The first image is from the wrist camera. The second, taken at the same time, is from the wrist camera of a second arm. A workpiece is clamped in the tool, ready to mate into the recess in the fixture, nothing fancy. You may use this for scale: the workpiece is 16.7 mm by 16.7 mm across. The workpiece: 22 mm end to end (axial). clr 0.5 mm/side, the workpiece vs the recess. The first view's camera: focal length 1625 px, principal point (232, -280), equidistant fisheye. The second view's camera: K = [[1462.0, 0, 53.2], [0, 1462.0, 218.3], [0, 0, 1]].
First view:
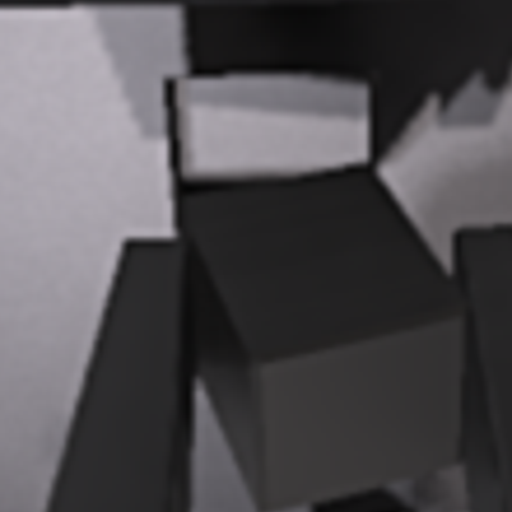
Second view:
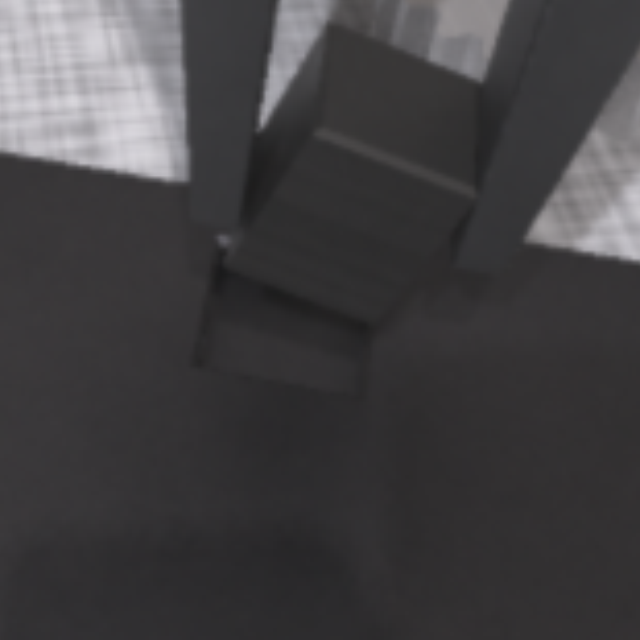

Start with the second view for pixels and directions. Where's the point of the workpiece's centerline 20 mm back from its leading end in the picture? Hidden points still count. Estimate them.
(392, 117)
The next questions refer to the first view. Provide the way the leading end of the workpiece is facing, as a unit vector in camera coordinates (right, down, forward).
[-0.28, -0.28, 0.92]
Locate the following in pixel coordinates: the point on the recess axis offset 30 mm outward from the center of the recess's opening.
(278, 390)
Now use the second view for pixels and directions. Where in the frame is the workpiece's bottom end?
(304, 241)
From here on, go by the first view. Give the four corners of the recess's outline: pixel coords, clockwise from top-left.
(170, 83), (371, 77), (370, 232), (182, 238)
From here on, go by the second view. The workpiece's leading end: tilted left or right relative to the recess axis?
Left
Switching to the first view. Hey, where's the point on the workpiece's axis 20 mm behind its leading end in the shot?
(355, 401)
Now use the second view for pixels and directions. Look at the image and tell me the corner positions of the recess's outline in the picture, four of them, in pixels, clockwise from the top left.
(222, 240), (373, 267), (360, 393), (198, 362)
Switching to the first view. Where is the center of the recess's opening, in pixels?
(273, 161)
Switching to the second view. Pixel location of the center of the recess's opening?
(288, 313)
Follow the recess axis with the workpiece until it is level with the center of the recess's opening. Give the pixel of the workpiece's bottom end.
(288, 315)
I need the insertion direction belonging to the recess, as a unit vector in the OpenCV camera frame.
[-0.01, 0.64, 0.77]
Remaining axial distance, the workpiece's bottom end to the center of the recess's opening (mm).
13.2 mm
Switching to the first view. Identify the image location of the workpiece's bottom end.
(275, 255)
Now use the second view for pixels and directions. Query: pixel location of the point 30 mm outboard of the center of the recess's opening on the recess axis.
(327, 131)
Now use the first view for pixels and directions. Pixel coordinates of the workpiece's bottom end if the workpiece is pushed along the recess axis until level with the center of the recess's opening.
(273, 163)
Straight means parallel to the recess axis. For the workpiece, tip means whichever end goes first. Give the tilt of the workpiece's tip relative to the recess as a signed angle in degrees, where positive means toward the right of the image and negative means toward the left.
-17°
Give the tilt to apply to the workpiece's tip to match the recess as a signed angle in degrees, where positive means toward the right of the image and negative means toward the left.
+17°
